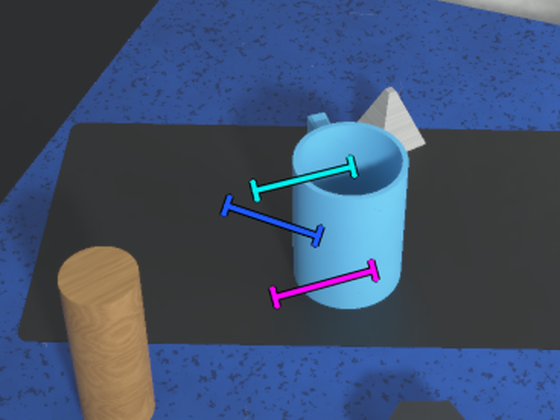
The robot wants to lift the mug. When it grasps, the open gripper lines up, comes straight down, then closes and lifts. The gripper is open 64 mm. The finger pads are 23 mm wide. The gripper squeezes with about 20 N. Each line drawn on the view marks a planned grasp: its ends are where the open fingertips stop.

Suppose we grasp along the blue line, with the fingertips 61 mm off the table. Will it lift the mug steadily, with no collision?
No.
